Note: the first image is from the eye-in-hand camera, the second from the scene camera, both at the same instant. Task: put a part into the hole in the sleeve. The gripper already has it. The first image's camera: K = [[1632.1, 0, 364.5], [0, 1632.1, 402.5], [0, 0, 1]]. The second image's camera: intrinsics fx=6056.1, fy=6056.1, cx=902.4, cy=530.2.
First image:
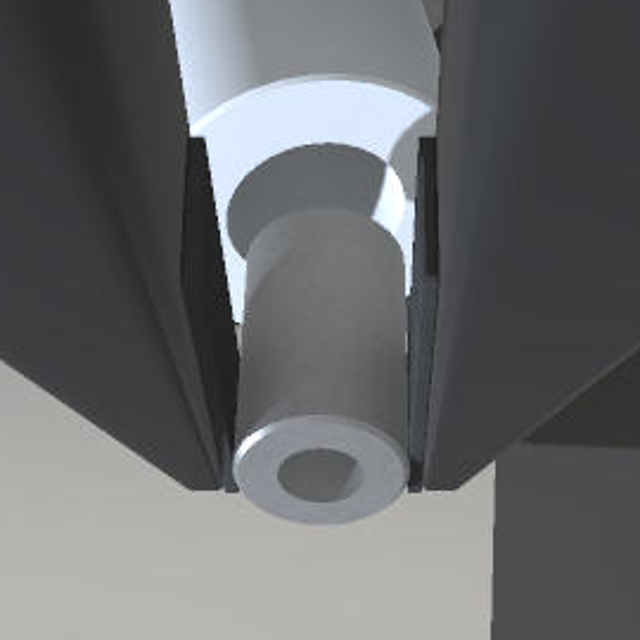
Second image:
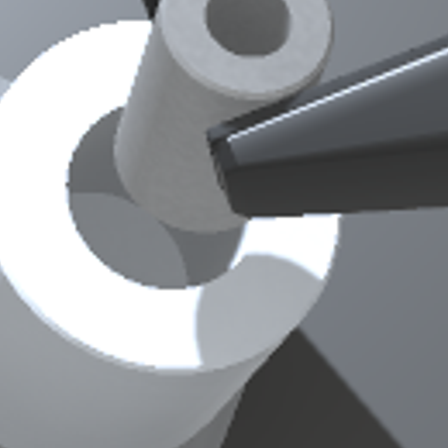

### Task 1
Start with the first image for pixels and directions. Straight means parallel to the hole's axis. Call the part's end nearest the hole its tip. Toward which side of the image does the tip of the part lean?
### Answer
Right
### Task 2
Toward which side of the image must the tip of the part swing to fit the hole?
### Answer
Left
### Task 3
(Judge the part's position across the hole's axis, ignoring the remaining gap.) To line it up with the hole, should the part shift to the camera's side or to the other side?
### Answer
the other side
